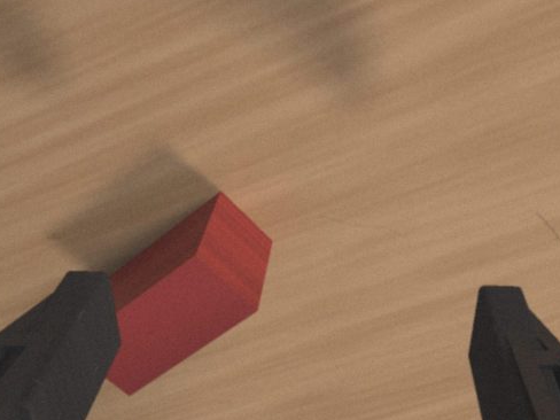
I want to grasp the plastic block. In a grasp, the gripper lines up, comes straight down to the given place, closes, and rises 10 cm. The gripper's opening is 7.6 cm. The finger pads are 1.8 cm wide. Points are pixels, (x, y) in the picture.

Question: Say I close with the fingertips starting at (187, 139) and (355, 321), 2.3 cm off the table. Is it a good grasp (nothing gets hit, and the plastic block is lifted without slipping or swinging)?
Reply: No.
